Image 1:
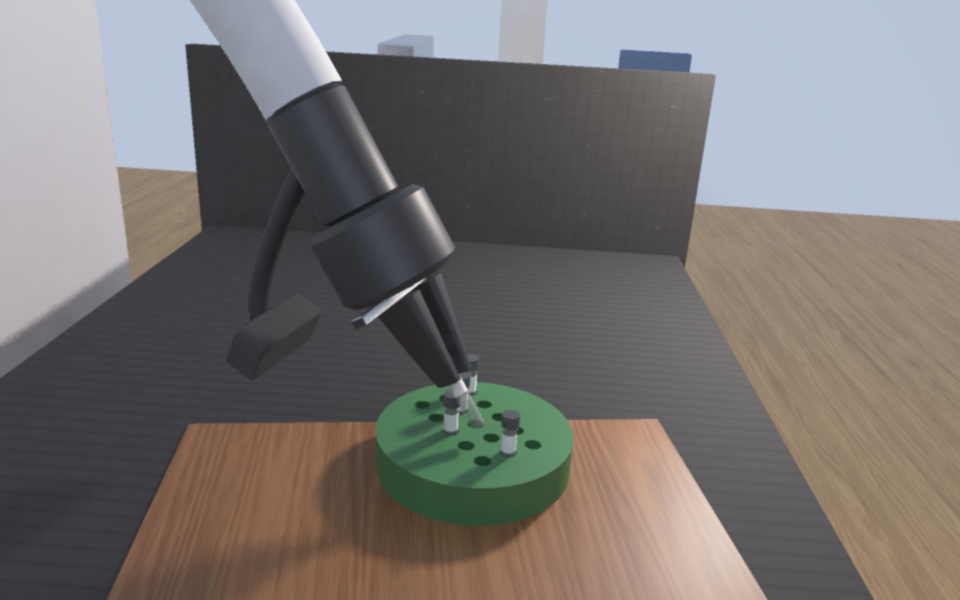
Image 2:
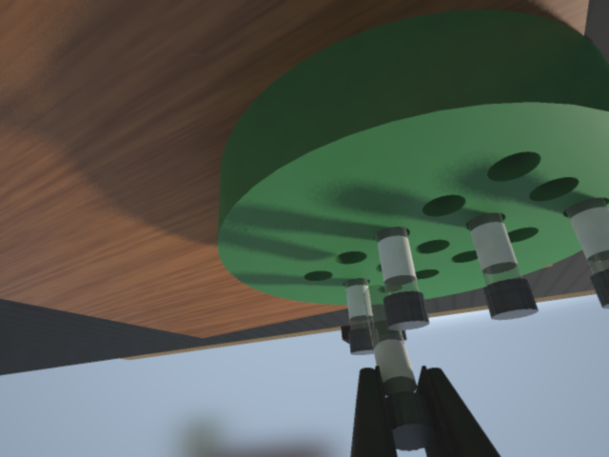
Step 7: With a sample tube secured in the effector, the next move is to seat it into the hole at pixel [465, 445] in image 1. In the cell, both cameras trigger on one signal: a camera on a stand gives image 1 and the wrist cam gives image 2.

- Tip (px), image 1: (478, 425)
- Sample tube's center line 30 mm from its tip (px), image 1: (457, 386)
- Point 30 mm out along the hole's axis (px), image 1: (468, 405)
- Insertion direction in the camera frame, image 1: [-0.05, 0.93, 0.37]
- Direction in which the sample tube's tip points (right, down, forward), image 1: [0.46, 0.87, 0.18]
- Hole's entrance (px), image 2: (350, 257)
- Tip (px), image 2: (376, 294)
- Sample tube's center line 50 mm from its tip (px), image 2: (409, 431)
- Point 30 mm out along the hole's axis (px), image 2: (361, 343)
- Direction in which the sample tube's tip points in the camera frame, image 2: [0.00, -0.53, 0.85]
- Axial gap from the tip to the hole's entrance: 12 mm
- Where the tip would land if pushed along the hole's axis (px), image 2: (371, 261)
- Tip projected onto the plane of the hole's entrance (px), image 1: (477, 441)
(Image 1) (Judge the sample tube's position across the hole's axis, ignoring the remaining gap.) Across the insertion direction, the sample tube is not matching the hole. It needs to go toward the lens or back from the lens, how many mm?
Toward the lens, 6 mm.
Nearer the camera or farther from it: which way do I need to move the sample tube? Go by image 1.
Nearer the camera.
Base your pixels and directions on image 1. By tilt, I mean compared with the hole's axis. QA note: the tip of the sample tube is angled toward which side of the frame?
Right
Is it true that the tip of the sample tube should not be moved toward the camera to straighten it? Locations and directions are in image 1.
Yes
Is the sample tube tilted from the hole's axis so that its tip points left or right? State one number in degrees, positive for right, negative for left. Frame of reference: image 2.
-2
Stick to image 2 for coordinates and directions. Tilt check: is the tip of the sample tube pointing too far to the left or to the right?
left
